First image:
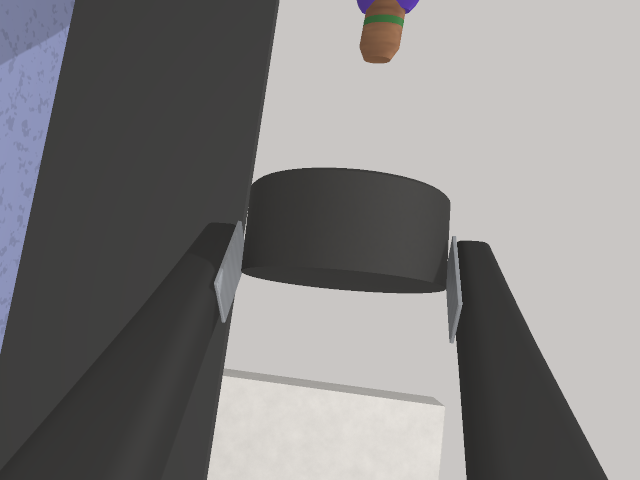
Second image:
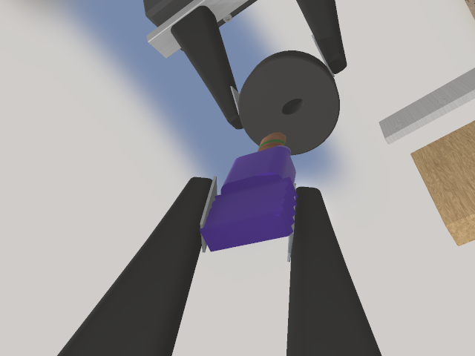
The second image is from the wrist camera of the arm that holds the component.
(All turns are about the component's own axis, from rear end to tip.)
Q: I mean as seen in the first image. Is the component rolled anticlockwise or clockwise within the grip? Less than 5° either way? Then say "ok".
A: Clockwise
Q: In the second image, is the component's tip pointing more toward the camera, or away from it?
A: Away
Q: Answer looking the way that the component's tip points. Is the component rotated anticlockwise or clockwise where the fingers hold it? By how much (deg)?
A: Anticlockwise, 24°
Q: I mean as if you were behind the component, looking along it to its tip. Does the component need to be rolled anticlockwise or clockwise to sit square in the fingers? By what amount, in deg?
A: Clockwise, 24°
